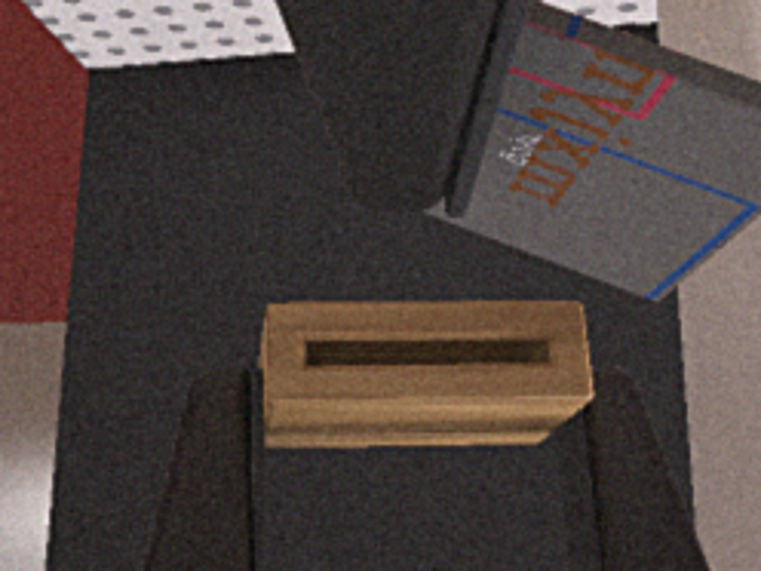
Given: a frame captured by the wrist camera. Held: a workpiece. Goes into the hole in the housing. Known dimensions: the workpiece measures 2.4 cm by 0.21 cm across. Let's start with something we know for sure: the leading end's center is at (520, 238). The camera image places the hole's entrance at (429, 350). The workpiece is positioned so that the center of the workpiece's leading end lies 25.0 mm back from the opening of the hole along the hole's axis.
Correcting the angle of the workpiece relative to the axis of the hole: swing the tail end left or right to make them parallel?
Left
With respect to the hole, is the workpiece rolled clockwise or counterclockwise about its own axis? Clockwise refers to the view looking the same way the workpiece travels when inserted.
Clockwise
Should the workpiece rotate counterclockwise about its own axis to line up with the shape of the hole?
Yes
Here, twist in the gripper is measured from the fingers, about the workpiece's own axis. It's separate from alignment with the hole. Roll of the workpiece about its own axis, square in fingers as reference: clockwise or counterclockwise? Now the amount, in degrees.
22° clockwise
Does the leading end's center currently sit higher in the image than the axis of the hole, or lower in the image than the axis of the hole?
Higher
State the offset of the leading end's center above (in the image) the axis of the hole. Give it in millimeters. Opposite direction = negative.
3
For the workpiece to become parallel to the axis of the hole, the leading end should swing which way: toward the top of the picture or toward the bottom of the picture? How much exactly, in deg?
0°
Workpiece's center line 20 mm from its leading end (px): (593, 138)
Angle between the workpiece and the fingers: 8°
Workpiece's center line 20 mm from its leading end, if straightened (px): (585, 138)
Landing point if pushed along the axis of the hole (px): (465, 322)
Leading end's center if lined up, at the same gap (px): (476, 271)
